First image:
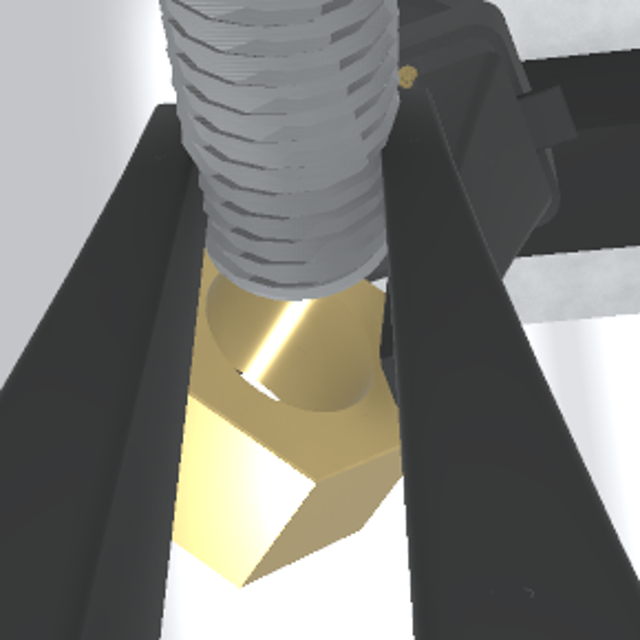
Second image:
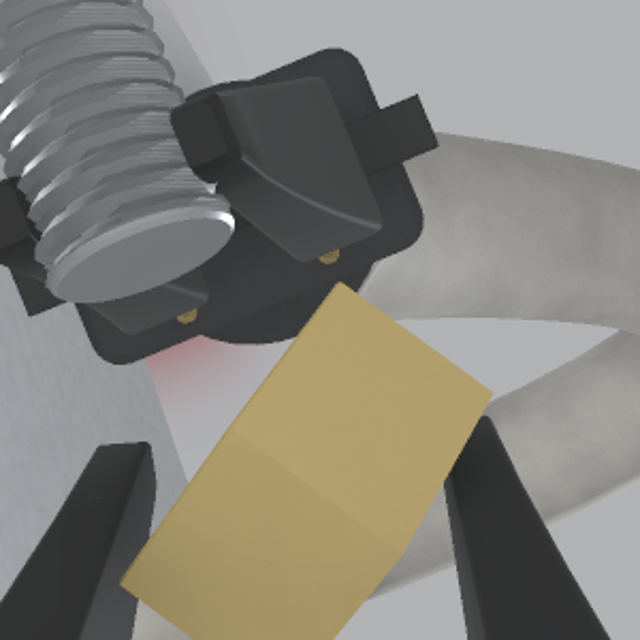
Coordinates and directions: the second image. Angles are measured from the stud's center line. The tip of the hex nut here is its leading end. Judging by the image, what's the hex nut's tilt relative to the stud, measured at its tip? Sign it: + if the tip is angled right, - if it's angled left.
-32°
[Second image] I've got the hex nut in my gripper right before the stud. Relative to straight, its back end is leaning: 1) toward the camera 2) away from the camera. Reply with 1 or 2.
2
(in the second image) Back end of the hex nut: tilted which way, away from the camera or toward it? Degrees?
Away from the camera, 7°
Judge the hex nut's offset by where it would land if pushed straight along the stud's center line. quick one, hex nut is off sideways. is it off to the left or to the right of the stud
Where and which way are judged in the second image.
to the right
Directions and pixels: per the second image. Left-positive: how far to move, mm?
2 mm
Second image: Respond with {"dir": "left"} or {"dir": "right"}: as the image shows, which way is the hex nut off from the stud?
{"dir": "right"}
